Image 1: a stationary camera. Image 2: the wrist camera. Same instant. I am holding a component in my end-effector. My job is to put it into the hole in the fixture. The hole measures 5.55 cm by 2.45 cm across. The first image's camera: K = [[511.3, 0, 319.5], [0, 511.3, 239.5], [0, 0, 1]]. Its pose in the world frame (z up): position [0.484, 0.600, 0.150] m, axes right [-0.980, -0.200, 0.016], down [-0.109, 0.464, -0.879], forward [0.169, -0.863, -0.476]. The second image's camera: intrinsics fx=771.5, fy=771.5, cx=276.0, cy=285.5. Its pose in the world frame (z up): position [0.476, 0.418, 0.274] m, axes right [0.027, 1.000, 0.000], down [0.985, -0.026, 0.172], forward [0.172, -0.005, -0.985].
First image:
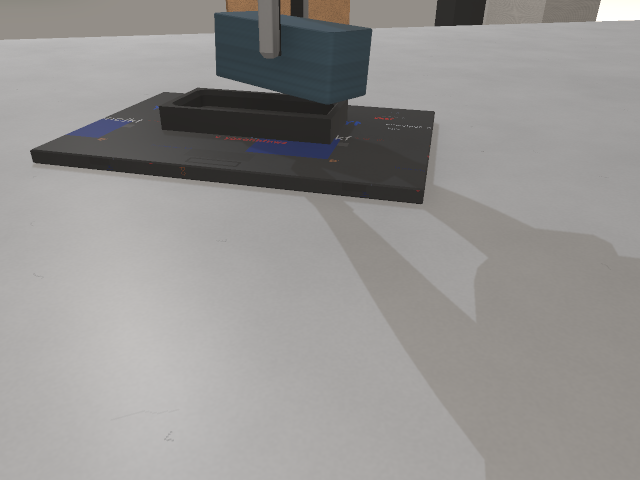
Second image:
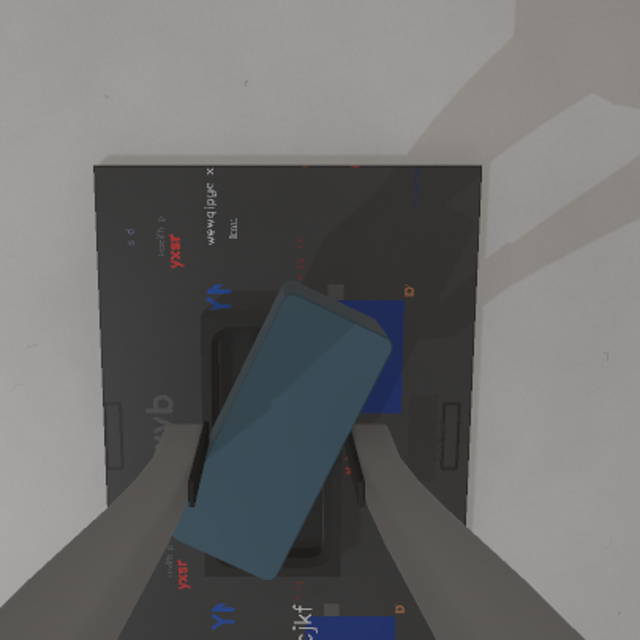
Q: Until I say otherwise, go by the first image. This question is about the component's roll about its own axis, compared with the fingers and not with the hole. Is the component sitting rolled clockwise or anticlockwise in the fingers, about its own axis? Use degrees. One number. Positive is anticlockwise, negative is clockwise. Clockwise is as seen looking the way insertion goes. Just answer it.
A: -26
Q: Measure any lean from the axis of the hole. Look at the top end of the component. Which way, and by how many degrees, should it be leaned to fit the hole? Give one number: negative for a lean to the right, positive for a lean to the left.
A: +3°
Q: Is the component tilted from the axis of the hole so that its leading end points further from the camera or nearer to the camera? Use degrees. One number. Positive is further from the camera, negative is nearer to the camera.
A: 1
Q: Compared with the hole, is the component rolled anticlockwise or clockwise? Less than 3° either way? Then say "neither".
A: clockwise
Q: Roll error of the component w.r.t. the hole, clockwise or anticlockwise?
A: clockwise
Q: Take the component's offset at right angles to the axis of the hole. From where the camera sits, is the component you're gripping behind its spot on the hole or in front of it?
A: In front
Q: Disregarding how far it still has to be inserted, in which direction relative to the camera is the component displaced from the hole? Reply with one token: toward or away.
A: toward
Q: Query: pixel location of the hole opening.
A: (257,101)
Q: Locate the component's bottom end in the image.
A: (288,84)
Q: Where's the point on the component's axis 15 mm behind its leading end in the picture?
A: (289,40)
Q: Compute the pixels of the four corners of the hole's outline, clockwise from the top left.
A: (174,104), (202,90), (336,99), (322,115)
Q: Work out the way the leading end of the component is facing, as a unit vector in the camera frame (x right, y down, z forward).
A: [-0.06, 0.87, 0.48]
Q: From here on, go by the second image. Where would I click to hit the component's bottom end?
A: (279,408)
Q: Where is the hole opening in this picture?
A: (272,451)
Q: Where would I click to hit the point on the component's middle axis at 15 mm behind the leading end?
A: (280,430)
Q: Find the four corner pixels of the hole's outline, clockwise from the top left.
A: (218,334), (326,334), (323,561), (221,561)
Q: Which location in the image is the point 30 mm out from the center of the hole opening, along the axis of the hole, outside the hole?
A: (271,510)
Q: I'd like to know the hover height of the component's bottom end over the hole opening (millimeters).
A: 7.3
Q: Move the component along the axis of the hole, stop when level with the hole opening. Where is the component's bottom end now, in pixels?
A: (279,398)
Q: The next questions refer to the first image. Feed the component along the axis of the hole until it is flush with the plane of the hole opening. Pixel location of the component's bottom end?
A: (288,105)
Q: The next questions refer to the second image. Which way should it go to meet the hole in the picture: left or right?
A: Left
